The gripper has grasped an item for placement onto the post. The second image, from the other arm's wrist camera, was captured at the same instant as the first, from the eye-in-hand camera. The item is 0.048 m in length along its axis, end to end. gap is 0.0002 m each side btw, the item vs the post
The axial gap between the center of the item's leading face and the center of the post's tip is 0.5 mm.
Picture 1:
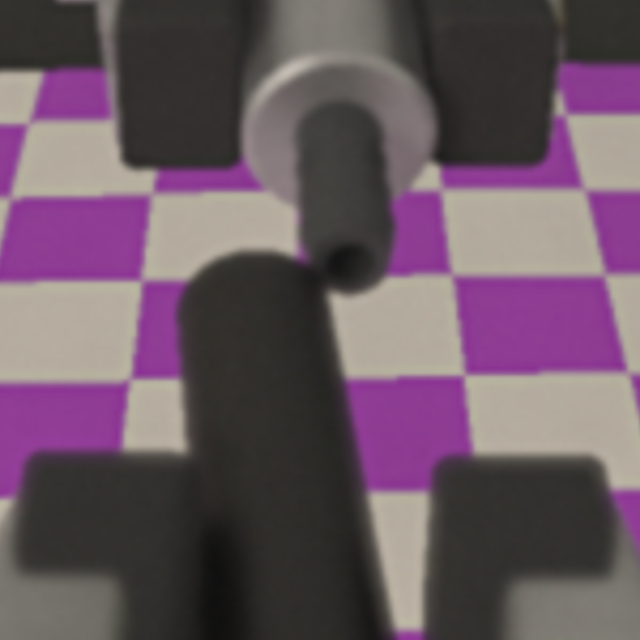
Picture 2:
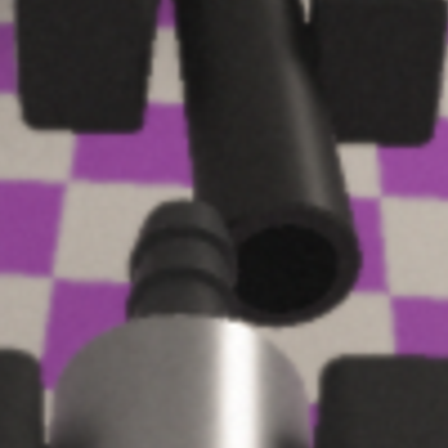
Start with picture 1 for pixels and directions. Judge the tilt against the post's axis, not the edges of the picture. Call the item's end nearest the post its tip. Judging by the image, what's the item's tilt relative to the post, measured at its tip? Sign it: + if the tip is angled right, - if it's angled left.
-4°
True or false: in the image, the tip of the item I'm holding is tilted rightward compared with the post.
False
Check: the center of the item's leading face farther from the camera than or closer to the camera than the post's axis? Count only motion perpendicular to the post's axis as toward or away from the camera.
Farther
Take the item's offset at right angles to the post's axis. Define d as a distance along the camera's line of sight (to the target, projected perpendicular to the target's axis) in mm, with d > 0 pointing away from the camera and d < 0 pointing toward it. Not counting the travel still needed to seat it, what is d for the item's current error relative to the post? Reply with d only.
3
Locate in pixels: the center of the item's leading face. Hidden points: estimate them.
(253, 309)
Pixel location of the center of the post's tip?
(350, 263)
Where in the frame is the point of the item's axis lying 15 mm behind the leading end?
(274, 471)
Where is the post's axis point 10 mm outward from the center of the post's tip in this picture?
(359, 364)
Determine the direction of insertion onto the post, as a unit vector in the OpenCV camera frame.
[-0.07, -0.64, 0.77]
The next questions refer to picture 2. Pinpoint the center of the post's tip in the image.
(183, 232)
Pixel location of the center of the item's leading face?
(283, 269)
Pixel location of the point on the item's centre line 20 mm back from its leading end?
(252, 90)
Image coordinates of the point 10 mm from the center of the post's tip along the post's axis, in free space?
(185, 136)
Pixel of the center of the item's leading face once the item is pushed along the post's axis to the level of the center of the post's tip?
(283, 274)
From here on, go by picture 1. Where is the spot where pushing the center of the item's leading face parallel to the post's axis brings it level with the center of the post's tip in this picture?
(253, 305)
